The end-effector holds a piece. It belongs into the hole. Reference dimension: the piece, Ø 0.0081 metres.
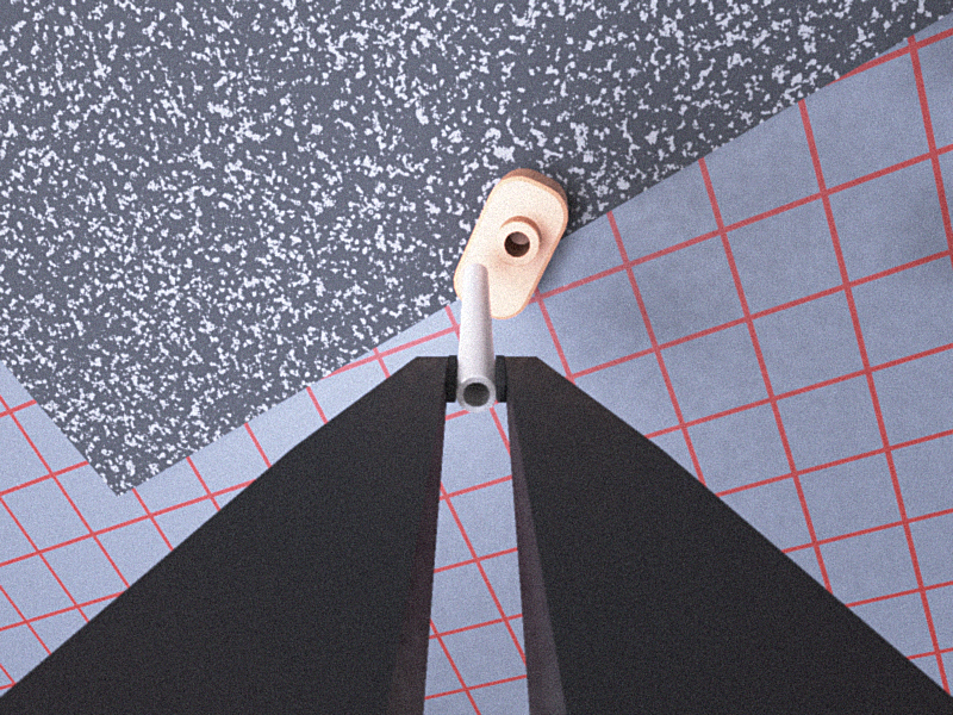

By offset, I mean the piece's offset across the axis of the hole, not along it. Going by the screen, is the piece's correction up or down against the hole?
The correction is up on the screen.

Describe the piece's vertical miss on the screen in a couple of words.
Too far down

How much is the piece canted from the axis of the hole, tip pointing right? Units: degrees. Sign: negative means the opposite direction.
-7
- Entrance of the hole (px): [517, 244]
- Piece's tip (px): [476, 274]
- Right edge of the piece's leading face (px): [488, 274]
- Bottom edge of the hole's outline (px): [516, 257]
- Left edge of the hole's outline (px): [503, 244]
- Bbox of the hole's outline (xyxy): [503, 231, 530, 257]
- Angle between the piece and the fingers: 0°
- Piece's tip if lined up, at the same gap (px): [514, 252]
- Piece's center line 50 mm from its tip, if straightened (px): [453, 319]
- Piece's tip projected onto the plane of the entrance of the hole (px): [481, 265]
